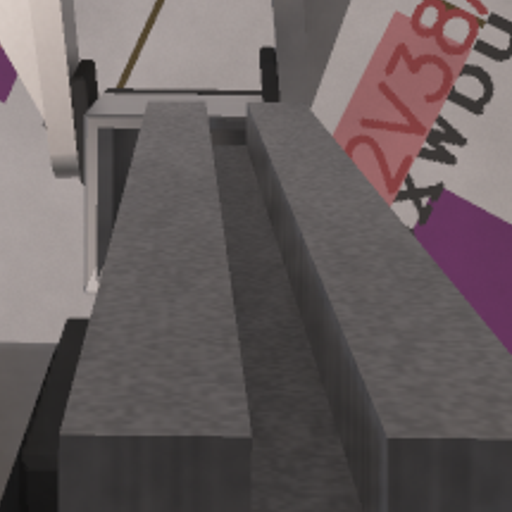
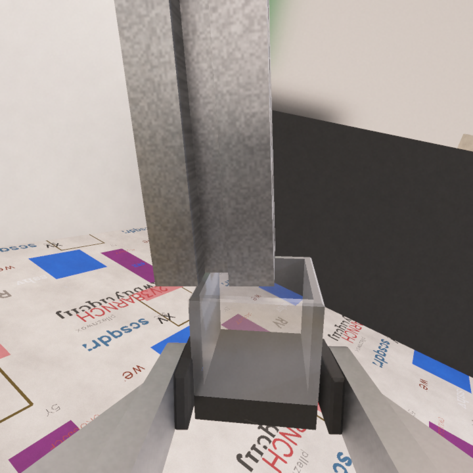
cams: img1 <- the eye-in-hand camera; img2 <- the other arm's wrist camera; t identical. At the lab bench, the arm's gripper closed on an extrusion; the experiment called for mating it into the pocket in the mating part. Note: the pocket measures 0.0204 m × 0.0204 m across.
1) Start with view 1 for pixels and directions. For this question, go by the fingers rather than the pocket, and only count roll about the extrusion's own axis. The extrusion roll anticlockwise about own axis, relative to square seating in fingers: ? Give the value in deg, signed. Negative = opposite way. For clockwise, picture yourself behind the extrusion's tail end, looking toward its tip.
0
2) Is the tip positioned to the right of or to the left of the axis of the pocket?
Right
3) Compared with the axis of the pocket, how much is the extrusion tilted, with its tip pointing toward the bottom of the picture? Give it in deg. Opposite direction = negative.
1
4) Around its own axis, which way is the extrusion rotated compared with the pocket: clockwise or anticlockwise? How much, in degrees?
0°
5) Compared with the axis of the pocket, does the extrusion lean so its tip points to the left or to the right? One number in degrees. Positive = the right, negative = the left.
-3
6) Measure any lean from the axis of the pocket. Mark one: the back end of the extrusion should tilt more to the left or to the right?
left
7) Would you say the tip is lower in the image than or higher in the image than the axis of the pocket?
Higher
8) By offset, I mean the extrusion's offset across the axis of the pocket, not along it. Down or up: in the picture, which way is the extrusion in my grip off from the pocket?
up
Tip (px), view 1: (225, 180)
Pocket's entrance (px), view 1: (174, 206)
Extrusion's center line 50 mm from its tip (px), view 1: (245, 290)
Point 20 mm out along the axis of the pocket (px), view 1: (164, 246)
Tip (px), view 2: (222, 263)
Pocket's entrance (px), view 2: (258, 274)
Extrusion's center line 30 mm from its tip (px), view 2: (210, 96)
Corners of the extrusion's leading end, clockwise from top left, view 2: (186, 247), (275, 245), (274, 286), (155, 286)
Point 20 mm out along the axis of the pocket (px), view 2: (259, 177)
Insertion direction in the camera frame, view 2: [0.01, 0.96, 0.28]
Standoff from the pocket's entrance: 3.9 mm
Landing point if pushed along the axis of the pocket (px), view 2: (223, 282)
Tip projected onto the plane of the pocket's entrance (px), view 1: (225, 174)
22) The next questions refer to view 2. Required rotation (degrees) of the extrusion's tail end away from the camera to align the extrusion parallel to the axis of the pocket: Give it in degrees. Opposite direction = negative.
1
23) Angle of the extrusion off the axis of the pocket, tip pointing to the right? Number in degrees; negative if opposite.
3
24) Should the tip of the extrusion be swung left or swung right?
It should be swung left.
